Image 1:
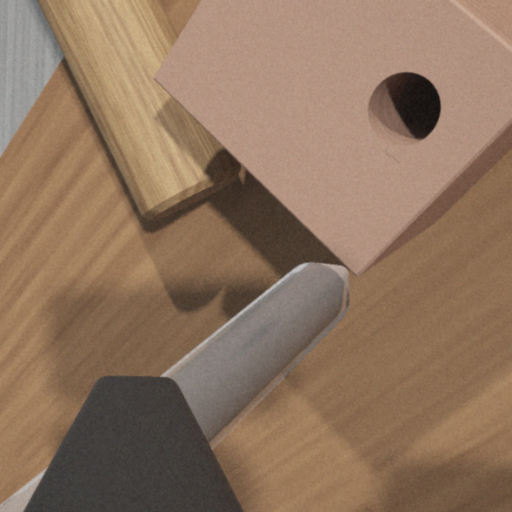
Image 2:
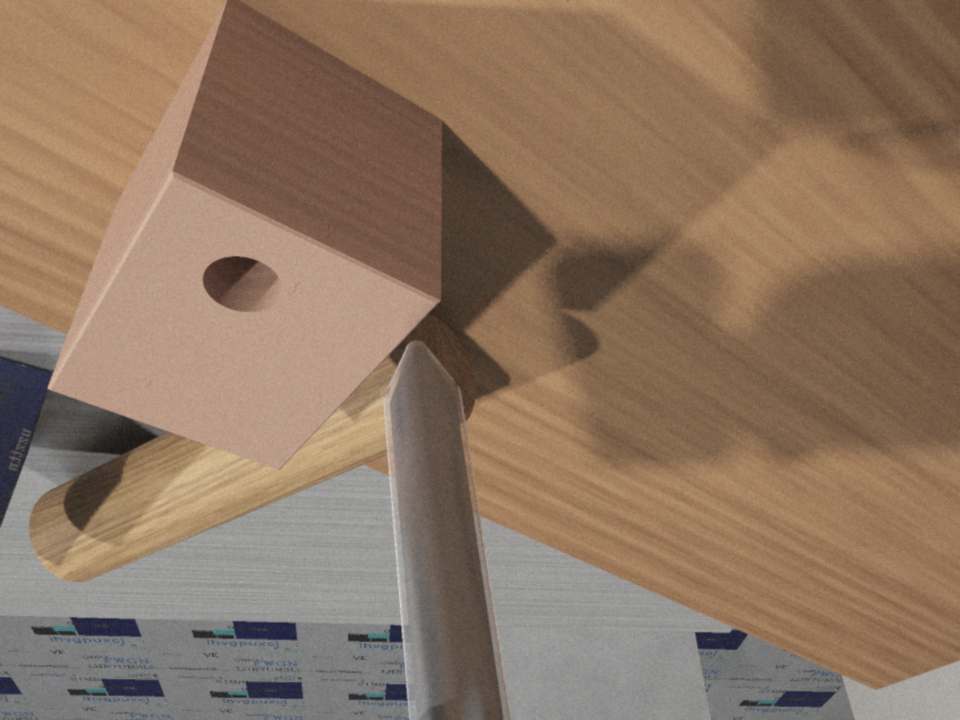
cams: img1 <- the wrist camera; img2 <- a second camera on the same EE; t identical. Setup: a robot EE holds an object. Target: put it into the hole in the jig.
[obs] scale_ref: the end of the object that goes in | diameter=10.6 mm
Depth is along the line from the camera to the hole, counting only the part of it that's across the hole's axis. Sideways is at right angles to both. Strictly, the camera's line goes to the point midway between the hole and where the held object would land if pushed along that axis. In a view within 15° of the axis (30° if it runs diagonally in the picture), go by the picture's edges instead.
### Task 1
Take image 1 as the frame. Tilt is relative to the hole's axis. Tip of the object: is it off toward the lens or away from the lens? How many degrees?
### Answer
Toward the lens, 4°

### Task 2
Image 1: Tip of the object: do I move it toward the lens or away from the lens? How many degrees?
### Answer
Away from the lens, 4°

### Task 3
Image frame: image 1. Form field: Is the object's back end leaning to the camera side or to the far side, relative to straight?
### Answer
The back end leans 4° to the far side.

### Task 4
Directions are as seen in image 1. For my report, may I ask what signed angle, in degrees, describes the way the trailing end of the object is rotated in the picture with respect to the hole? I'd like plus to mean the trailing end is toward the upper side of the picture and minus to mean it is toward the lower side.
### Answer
-5°

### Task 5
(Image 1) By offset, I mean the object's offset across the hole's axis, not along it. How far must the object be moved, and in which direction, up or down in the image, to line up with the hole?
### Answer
18.8 mm up

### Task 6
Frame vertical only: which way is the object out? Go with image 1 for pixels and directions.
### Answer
Toward the bottom

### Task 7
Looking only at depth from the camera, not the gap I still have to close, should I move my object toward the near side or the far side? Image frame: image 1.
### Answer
Toward the near side.
